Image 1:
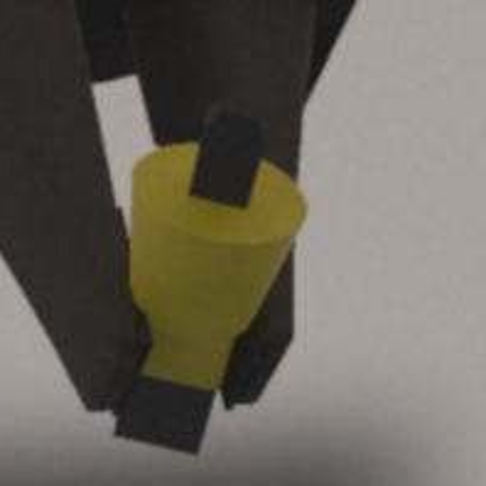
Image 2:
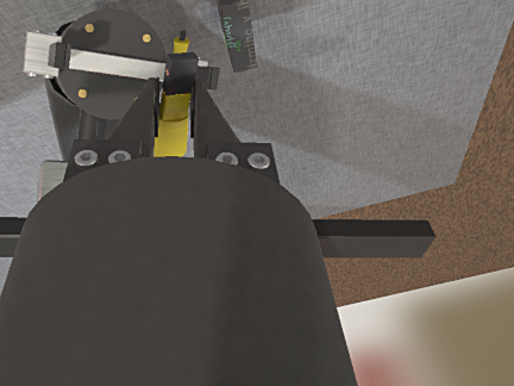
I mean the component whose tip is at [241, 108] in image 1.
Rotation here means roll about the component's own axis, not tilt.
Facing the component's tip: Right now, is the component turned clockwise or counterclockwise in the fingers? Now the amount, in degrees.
Clockwise, 23°
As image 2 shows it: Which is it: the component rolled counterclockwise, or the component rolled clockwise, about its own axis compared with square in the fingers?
Counterclockwise
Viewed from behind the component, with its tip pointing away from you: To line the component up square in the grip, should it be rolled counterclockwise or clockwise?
Clockwise
